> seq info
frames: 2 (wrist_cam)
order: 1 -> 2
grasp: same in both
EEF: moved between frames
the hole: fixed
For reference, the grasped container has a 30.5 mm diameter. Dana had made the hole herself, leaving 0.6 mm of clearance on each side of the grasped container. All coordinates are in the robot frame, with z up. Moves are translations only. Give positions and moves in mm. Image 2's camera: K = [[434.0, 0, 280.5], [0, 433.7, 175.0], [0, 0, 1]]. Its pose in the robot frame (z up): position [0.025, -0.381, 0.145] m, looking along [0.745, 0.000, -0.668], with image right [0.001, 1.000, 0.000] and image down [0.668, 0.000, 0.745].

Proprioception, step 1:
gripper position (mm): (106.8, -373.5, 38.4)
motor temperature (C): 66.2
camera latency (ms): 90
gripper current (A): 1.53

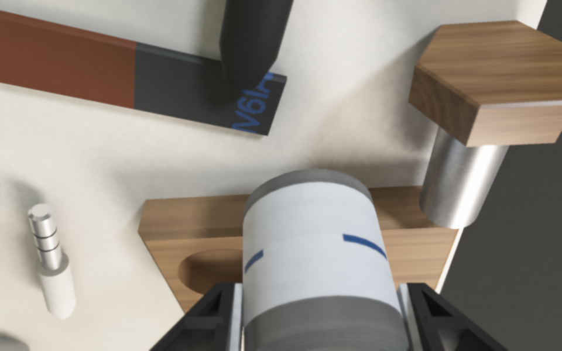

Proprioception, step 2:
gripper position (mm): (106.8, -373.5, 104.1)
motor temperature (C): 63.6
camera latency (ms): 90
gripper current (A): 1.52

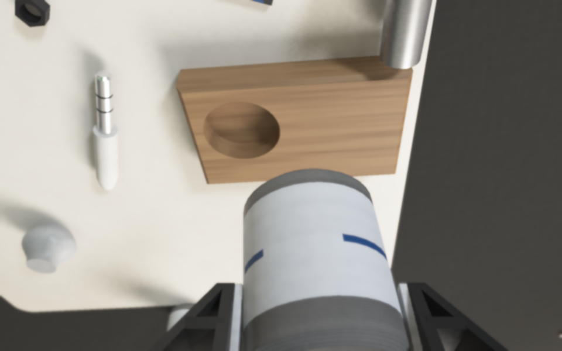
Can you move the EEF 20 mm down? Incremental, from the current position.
(0.0, 0.0, -20.0)
